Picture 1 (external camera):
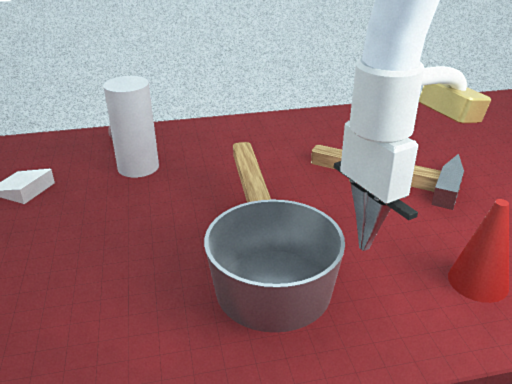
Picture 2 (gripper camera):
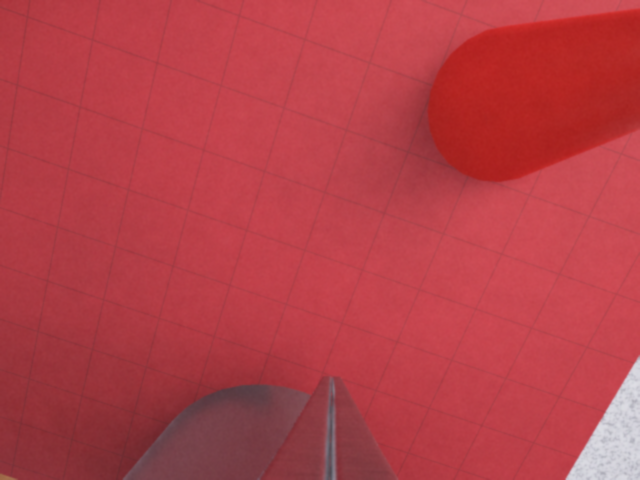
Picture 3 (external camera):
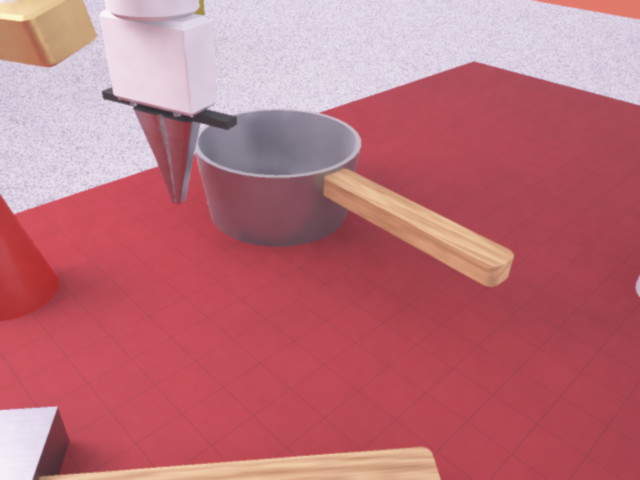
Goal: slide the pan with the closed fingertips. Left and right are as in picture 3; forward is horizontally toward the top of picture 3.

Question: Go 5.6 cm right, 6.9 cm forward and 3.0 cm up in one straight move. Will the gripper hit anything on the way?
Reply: Yes.
